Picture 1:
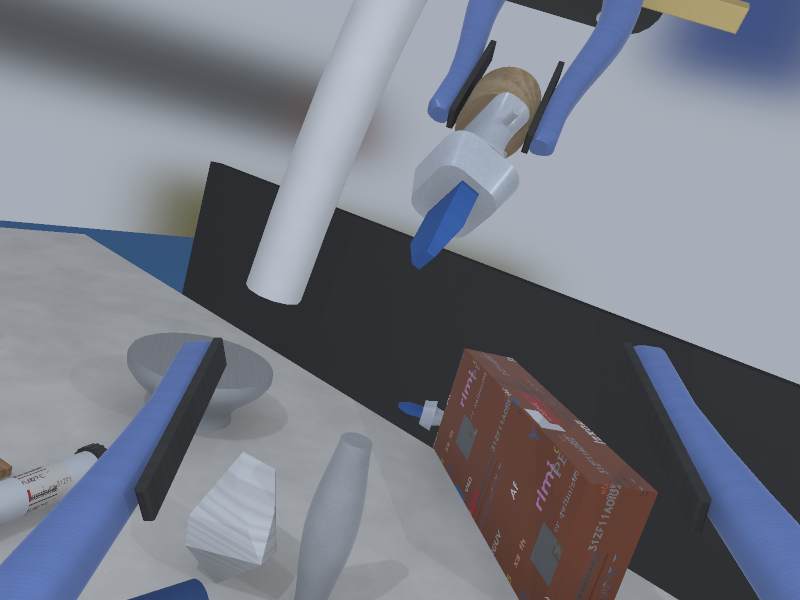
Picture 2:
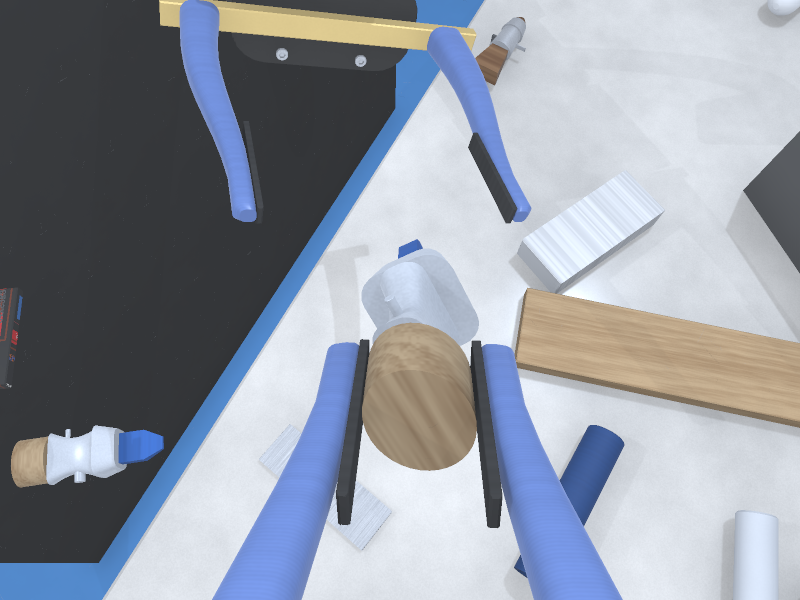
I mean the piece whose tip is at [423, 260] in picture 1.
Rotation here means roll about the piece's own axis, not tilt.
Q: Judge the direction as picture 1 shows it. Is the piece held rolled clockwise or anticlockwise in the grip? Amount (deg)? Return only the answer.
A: clockwise, 27°

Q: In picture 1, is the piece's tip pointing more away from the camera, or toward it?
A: toward

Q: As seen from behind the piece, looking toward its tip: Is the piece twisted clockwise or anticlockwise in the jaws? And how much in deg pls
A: anticlockwise, 27°

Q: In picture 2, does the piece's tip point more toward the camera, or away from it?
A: away

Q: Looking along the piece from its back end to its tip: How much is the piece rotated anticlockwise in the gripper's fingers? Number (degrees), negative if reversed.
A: 27

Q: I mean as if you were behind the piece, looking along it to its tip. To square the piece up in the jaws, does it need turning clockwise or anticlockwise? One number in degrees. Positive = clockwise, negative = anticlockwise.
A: 27
